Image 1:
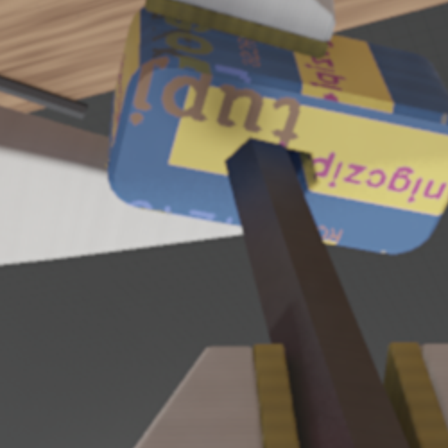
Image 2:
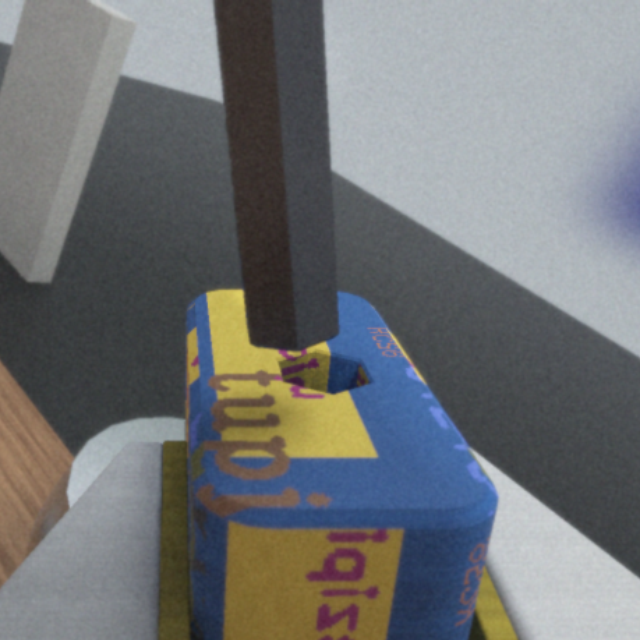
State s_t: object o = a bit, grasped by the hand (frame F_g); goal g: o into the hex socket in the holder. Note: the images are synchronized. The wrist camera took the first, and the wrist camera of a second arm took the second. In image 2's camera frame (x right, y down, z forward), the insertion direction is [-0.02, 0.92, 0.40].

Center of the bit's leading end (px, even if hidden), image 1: (257, 166)
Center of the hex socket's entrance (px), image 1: (284, 176)
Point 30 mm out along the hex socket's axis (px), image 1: (326, 370)
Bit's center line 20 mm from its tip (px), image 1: (290, 265)
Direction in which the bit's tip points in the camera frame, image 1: [-0.09, -0.45, 0.89]
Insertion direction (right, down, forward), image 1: [-0.05, -0.57, 0.82]
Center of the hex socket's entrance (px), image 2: (323, 370)
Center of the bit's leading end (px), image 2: (291, 334)
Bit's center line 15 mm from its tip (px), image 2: (275, 124)
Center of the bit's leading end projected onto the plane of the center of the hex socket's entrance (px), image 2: (286, 397)
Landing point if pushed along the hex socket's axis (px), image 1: (252, 140)
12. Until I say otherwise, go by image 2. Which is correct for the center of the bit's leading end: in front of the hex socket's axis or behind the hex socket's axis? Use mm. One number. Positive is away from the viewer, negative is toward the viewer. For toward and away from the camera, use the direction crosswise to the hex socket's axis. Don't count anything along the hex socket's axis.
-5.4
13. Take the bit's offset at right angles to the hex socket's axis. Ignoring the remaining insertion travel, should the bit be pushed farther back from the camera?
Yes.
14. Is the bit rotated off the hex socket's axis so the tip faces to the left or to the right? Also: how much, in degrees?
8 deg right
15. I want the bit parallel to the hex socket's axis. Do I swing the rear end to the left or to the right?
Right
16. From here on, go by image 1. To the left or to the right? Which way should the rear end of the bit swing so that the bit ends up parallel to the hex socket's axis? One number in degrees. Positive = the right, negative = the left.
-4
